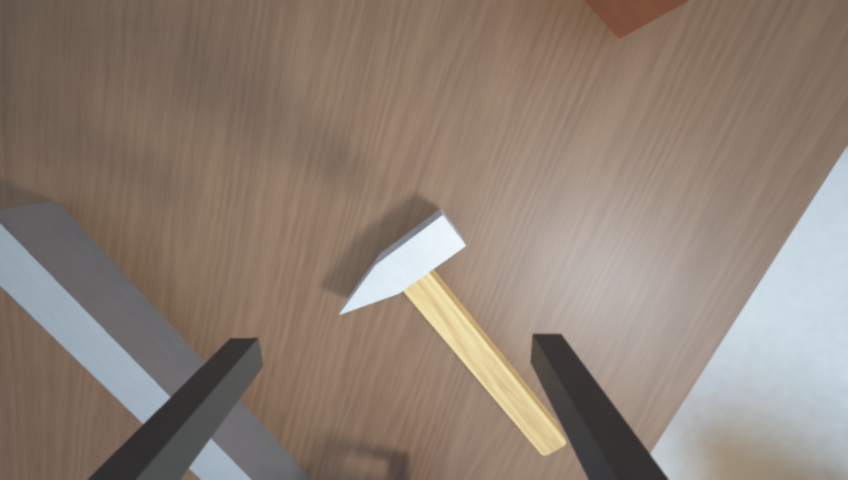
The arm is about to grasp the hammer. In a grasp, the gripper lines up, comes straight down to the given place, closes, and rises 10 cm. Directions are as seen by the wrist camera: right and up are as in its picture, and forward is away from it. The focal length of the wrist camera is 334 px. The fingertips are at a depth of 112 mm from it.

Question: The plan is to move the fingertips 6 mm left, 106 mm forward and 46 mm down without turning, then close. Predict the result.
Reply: A finger hits the hammer on the way in.
